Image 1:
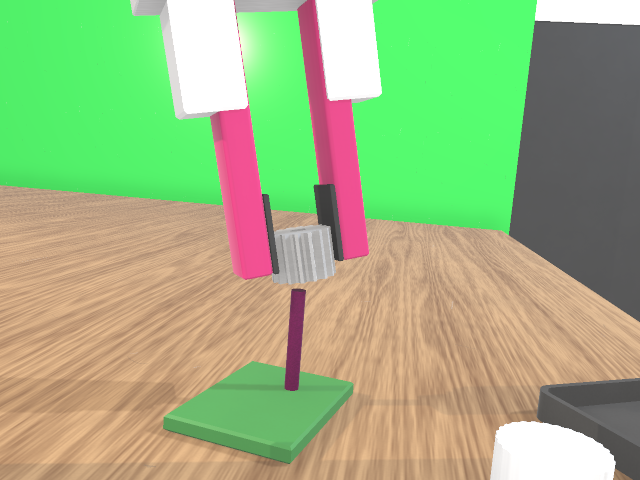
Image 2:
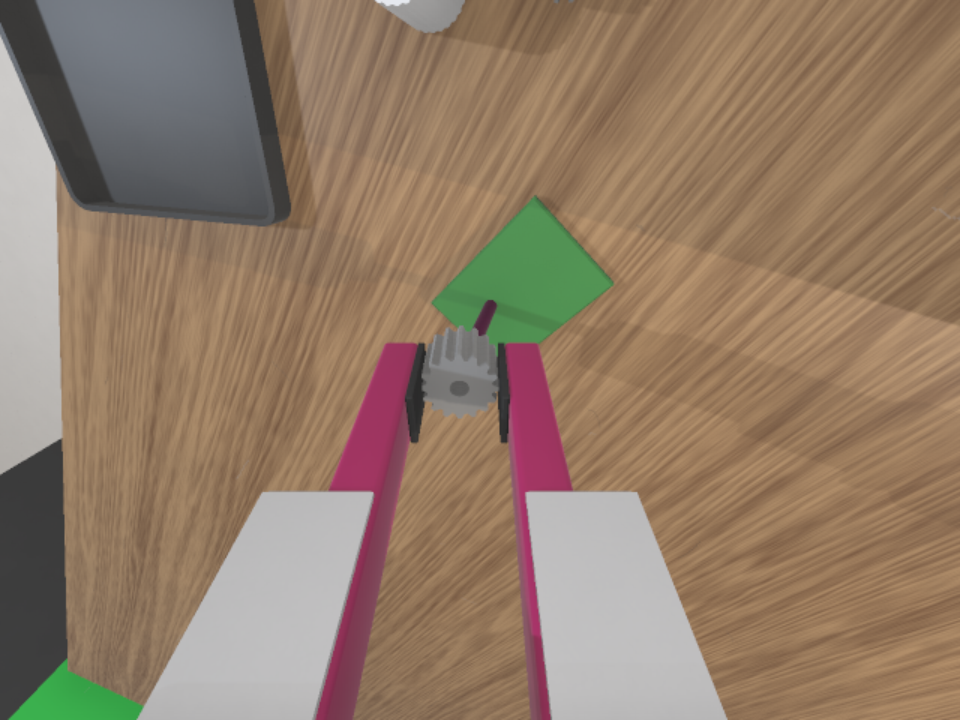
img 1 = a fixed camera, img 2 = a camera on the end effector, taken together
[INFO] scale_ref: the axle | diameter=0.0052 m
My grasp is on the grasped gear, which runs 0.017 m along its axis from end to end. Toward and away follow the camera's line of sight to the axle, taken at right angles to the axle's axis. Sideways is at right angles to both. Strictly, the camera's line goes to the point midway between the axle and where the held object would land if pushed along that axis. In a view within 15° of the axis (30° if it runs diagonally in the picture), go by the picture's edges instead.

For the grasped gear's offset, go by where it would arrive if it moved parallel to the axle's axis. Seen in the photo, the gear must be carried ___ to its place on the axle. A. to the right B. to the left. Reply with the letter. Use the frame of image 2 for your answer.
A
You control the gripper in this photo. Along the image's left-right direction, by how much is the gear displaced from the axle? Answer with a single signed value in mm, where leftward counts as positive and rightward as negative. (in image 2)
+1.6 mm
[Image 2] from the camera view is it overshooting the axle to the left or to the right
to the left
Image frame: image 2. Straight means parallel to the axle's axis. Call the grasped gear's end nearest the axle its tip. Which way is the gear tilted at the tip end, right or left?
Left
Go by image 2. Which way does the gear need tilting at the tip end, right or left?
Right
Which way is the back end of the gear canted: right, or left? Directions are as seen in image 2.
It's canted right.
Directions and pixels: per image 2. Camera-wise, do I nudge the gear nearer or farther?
nearer
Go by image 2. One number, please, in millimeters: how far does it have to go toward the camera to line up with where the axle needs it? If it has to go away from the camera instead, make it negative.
+2.9 mm
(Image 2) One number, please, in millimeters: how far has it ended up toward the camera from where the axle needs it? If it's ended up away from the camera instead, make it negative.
-2.9 mm
